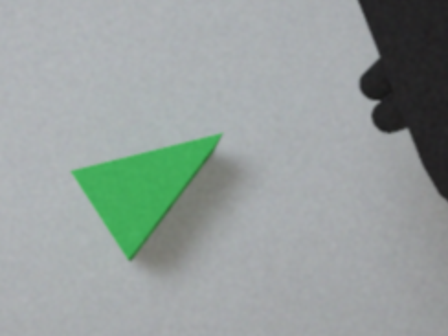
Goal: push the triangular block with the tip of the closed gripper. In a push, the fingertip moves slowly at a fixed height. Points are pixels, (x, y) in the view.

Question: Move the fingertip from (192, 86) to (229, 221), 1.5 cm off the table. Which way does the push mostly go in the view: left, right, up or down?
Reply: down

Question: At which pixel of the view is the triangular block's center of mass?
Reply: (141, 193)

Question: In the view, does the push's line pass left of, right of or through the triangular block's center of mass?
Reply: Right of it

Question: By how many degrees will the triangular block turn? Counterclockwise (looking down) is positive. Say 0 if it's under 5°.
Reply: -58
